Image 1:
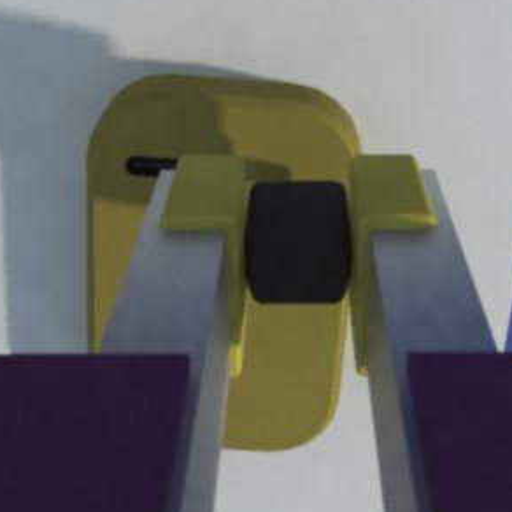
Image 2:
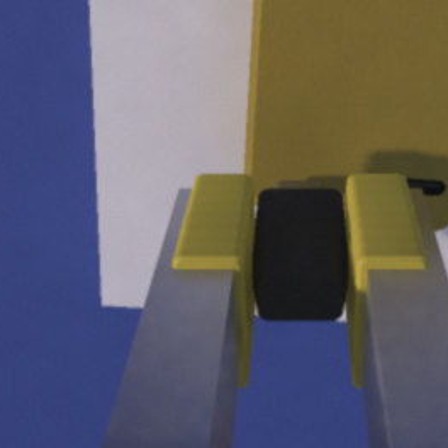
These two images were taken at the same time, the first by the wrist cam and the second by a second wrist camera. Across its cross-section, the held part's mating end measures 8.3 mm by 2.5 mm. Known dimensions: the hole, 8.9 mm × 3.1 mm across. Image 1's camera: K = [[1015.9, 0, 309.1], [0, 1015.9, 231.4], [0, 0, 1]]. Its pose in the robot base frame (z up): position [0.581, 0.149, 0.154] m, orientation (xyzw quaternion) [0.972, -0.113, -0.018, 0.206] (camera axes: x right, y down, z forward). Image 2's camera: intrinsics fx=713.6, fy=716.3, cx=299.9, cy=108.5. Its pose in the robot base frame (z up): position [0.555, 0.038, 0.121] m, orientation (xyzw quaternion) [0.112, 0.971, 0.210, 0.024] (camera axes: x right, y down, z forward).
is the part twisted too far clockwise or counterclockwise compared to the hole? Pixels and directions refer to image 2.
counterclockwise
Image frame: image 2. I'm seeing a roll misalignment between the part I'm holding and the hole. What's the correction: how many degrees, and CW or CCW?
4.7° CW
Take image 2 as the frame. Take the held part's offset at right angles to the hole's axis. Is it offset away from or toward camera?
Toward
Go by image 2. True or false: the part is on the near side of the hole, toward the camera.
True
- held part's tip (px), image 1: (297, 188)
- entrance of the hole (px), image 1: (155, 167)
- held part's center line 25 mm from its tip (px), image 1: (298, 263)
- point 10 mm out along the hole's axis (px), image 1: (146, 192)
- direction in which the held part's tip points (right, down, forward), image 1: [-0.01, -0.40, 0.91]
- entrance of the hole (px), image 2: (420, 187)
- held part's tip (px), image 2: (300, 186)
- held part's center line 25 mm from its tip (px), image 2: (300, 281)
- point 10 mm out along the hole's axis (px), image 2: (429, 219)
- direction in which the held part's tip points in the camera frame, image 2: [0.00, -0.41, 0.91]
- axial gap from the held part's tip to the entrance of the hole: 3.2 mm
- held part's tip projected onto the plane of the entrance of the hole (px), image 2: (300, 176)
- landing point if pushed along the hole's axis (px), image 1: (297, 180)
